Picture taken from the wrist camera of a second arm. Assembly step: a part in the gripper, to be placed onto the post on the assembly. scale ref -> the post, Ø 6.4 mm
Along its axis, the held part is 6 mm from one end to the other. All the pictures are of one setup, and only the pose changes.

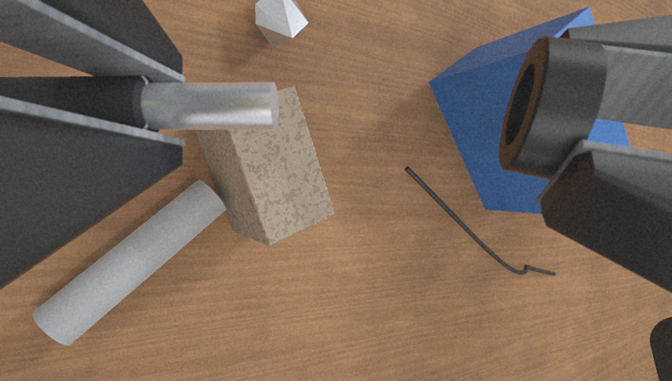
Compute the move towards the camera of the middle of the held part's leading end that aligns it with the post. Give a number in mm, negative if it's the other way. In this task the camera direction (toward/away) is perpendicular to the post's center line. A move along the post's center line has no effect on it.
-6.3

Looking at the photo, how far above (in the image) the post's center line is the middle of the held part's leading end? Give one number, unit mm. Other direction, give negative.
-0.1

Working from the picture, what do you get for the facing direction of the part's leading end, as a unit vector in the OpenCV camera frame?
[-0.96, -0.23, 0.19]

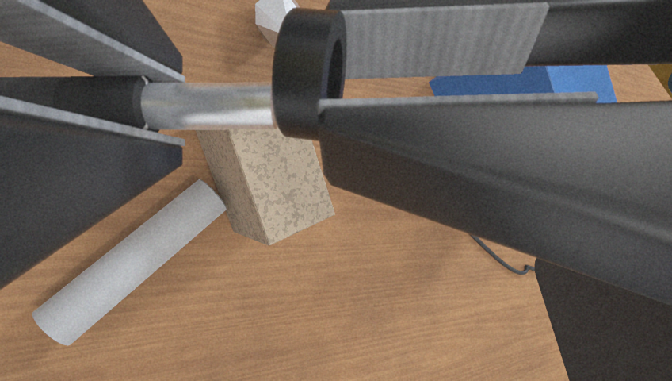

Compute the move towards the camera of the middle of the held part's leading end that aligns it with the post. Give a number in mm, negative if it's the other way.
-2.8

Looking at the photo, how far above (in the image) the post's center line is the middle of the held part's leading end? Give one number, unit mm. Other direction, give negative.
4.0

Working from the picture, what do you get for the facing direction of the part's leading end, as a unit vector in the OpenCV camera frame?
[-0.98, -0.15, 0.14]

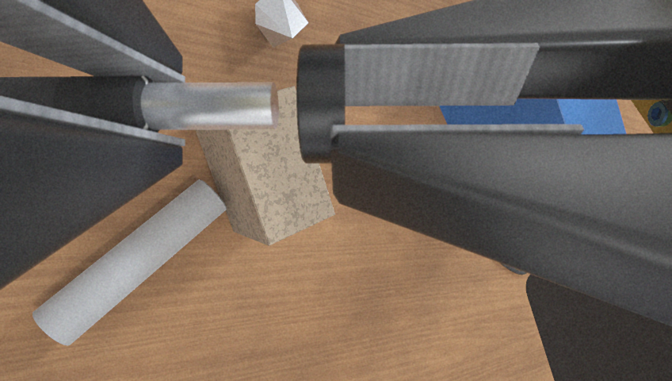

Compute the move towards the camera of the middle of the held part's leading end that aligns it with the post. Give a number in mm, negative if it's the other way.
0.0

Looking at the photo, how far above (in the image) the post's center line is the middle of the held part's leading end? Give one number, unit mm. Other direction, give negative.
0.0

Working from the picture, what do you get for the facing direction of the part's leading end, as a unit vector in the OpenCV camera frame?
[-1.00, 0.00, 0.03]

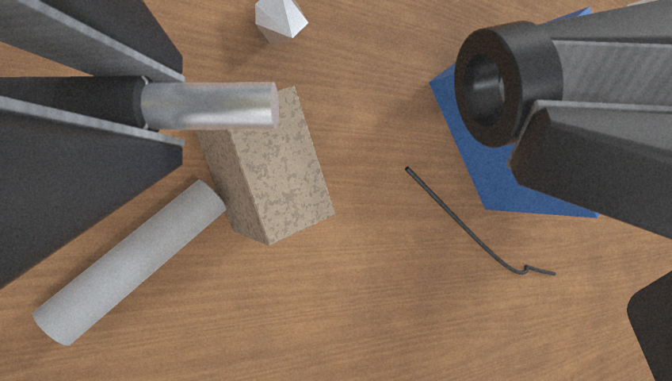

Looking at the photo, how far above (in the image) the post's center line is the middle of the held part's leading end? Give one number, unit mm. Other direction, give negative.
1.8

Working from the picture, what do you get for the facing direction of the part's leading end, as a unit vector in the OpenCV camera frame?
[-0.96, 0.24, -0.14]

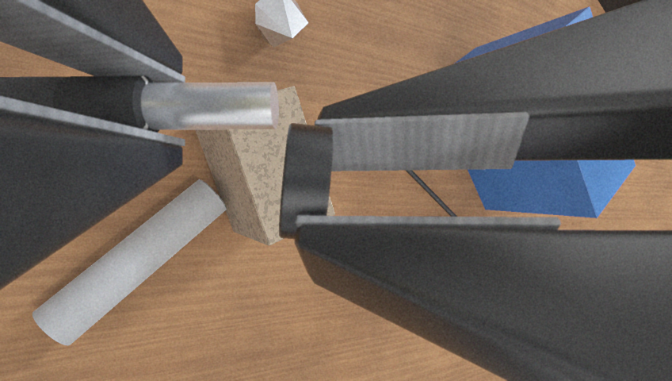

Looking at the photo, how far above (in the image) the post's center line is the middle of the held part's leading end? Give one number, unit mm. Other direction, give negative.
-10.3

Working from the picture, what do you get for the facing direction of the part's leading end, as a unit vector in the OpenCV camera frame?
[-0.99, -0.09, -0.10]

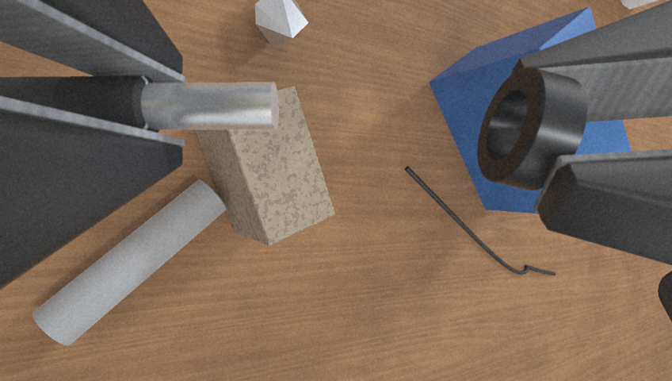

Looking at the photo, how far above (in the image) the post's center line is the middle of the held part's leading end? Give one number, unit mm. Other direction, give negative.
-2.7

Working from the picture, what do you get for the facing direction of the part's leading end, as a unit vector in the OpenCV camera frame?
[-0.97, -0.22, -0.09]

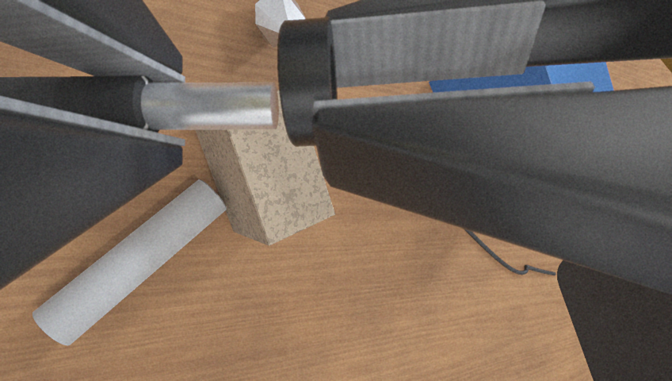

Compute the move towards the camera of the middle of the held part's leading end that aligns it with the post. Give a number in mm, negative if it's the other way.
-2.1

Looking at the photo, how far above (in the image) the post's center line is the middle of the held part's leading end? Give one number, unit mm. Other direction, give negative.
2.6

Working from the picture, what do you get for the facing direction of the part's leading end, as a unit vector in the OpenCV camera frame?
[-1.00, 0.04, 0.07]

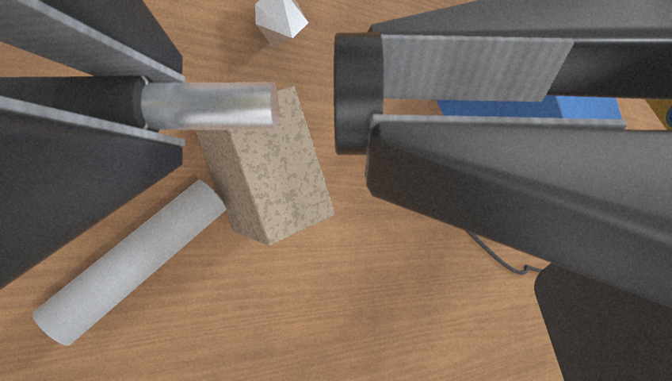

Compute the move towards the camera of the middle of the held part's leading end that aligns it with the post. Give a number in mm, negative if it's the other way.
-0.9

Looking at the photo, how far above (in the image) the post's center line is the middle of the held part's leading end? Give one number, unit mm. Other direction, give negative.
1.3

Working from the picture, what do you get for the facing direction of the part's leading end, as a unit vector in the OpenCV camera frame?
[-1.00, 0.00, 0.03]
